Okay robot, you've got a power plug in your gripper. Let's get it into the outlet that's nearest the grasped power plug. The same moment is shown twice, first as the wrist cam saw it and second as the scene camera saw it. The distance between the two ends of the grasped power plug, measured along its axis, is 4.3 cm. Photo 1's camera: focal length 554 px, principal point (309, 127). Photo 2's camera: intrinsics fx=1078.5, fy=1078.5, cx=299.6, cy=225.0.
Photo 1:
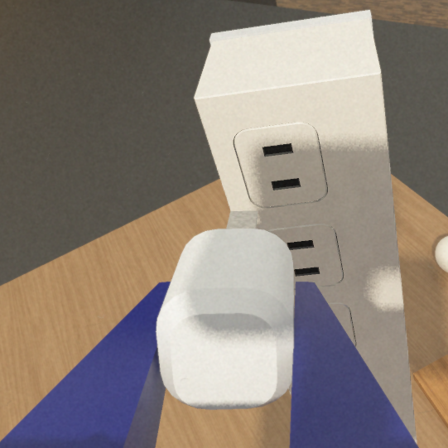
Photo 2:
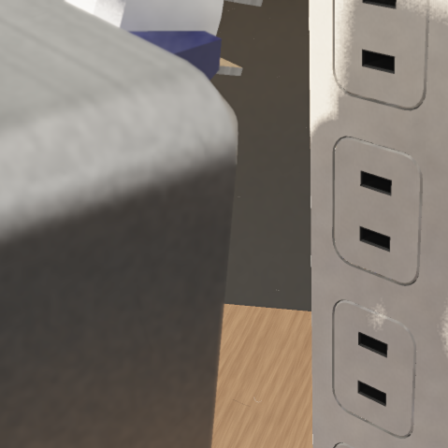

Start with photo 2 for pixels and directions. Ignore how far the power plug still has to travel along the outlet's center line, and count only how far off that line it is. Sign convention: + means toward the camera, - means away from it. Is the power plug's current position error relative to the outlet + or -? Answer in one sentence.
The error is -.
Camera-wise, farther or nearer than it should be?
Farther
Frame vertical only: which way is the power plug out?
Toward the top
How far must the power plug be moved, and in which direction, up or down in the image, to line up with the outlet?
6 mm down
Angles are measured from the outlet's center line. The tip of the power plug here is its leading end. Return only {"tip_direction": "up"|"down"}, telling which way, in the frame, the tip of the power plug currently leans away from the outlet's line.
{"tip_direction": "down"}
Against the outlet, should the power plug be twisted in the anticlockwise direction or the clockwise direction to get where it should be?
anticlockwise
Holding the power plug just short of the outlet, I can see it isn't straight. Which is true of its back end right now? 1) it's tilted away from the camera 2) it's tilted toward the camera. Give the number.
2
